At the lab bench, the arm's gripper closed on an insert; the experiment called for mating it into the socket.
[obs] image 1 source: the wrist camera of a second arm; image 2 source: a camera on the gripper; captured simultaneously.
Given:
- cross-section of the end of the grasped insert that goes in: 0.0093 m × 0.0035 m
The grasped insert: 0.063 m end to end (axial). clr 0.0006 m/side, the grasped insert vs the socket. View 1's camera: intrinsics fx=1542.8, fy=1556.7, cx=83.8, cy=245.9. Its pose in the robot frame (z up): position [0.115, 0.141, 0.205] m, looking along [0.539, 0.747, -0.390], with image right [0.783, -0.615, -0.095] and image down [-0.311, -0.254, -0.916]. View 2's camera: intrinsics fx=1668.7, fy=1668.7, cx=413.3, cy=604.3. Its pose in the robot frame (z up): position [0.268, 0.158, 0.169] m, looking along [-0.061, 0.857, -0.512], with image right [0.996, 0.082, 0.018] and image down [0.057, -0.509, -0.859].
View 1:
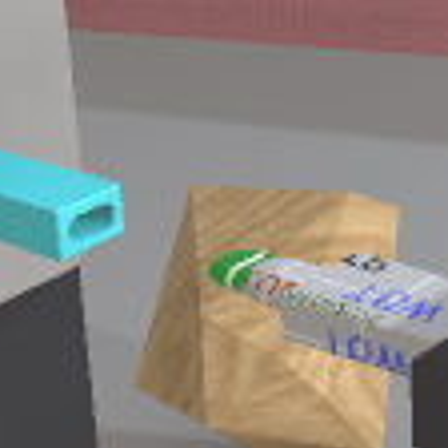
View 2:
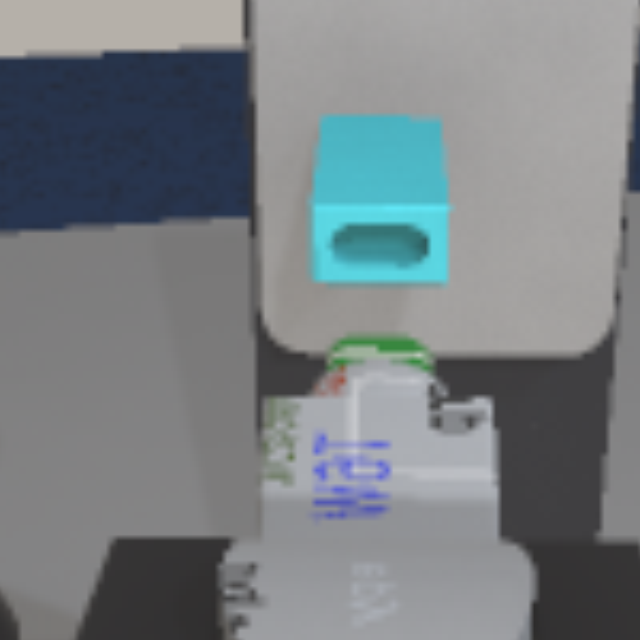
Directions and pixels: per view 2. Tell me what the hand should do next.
It's lined up and straight, so push it straight in.
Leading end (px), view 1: (224, 263)
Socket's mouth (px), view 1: (92, 222)
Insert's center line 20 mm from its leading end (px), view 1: (331, 297)
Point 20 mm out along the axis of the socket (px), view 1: (182, 250)
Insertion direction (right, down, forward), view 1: [-0.69, -0.22, 0.69]
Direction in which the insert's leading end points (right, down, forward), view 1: [-0.69, -0.22, 0.69]
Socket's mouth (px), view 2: (380, 245)
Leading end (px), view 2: (379, 349)
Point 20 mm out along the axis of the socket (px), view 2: (379, 314)
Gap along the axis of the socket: 28.6 mm
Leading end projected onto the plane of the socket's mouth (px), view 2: (380, 245)
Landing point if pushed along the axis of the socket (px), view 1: (92, 222)
